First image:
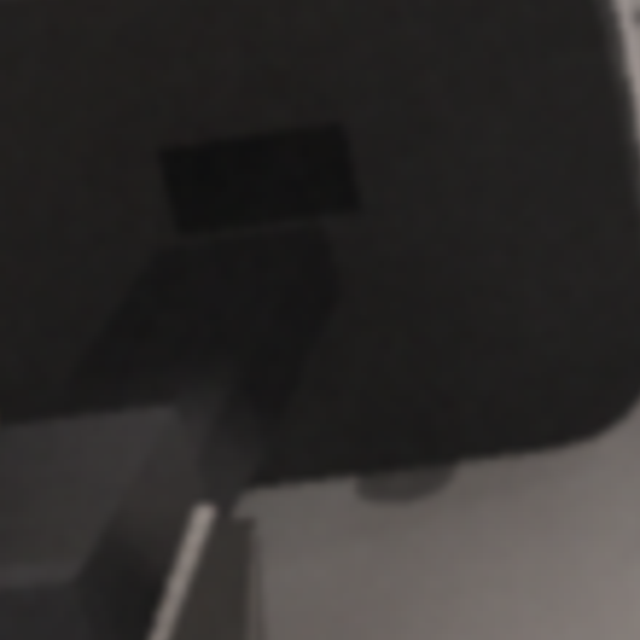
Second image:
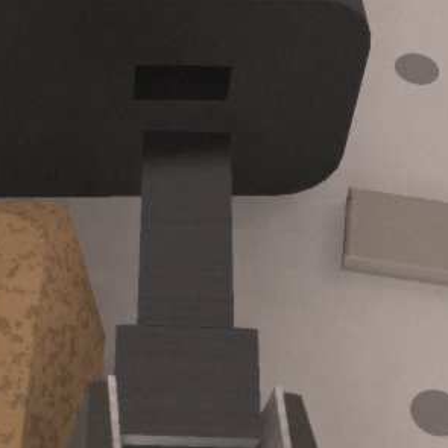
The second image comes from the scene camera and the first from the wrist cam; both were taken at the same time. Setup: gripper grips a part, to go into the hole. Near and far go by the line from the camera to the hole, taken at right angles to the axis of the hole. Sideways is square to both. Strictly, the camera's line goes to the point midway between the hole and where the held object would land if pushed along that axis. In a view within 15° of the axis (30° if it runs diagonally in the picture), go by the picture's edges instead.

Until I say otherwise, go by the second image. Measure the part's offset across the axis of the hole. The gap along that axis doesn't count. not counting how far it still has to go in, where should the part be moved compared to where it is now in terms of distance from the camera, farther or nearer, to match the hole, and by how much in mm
nearer, 4 mm

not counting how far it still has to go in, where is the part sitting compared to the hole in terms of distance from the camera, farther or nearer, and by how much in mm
farther, 4 mm

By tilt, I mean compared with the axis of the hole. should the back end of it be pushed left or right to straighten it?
right

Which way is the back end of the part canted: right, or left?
It's canted left.

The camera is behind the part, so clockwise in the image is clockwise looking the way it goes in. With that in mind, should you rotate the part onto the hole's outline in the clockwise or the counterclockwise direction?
Rotate it in the clockwise direction.

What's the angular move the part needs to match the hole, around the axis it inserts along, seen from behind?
3.1 degrees clockwise

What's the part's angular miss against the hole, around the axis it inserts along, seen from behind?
3.1 degrees counterclockwise

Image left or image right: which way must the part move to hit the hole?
Image right

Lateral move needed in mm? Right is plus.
1 mm

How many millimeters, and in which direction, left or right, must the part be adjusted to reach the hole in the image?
1 mm, right
